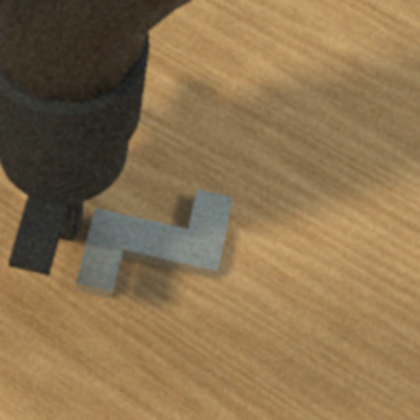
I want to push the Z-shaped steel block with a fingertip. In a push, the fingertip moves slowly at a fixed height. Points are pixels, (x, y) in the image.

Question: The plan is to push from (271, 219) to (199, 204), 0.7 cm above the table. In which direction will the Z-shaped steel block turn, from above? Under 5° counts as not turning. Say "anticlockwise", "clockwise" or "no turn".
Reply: anticlockwise
